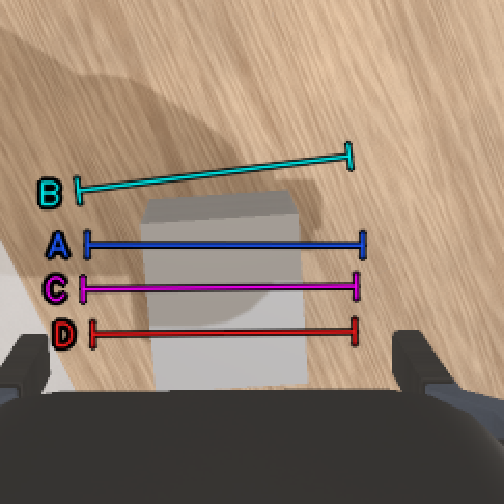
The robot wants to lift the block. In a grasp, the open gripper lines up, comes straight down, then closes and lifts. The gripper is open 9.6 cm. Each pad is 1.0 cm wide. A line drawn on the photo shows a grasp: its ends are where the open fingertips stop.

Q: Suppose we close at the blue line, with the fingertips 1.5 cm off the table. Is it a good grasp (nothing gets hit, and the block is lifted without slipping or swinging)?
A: Yes.
